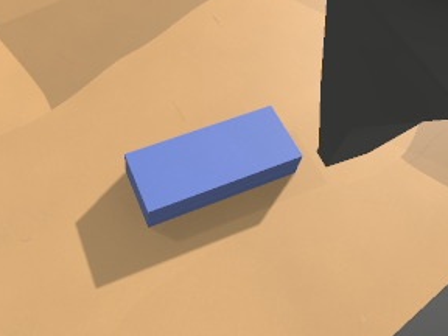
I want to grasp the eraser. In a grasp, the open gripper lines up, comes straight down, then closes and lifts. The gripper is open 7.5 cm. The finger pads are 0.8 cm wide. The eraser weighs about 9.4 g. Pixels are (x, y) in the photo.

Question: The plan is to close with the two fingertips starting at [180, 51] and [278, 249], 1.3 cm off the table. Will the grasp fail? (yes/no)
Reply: yes
